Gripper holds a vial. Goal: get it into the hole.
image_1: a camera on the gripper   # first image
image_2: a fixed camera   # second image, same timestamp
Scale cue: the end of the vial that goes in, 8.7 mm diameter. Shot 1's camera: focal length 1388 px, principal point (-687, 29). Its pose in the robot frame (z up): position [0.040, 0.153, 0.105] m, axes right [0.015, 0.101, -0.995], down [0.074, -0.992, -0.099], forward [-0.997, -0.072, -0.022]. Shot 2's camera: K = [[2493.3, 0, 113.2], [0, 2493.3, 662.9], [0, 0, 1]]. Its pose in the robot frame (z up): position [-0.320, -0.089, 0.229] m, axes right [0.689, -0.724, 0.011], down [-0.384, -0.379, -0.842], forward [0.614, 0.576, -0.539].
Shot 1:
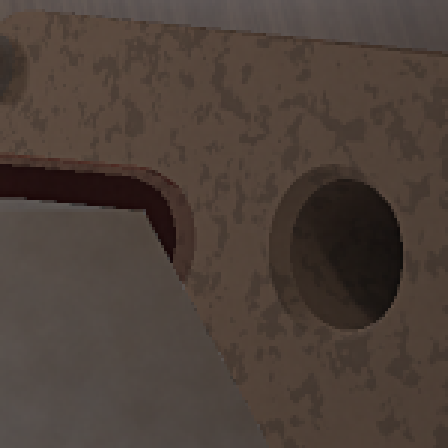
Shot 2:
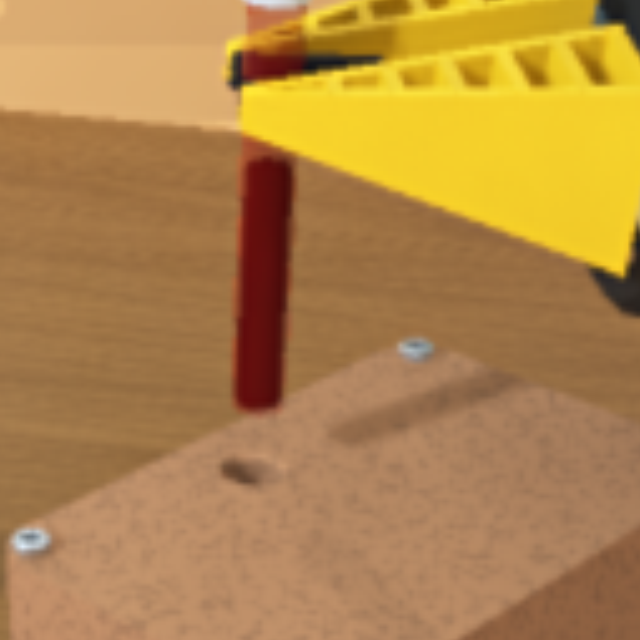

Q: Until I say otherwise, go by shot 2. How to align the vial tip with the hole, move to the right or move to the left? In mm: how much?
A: 0 mm

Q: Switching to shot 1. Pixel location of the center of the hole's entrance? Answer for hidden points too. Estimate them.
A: (331, 252)

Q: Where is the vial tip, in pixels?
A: (154, 238)

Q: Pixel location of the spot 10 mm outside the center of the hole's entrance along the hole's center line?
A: (174, 237)

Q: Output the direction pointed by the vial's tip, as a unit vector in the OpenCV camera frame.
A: [0.99, 0.10, 0.02]

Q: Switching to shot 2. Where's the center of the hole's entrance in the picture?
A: (253, 468)

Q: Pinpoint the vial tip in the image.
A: (257, 405)

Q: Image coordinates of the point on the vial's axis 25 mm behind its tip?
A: (264, 260)

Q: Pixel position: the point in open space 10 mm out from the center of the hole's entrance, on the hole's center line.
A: (255, 413)

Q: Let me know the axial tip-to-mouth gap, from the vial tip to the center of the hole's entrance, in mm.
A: 11 mm

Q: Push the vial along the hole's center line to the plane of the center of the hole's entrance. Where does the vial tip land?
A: (254, 468)

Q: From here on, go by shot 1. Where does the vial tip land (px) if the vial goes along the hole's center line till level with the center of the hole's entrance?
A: (332, 255)
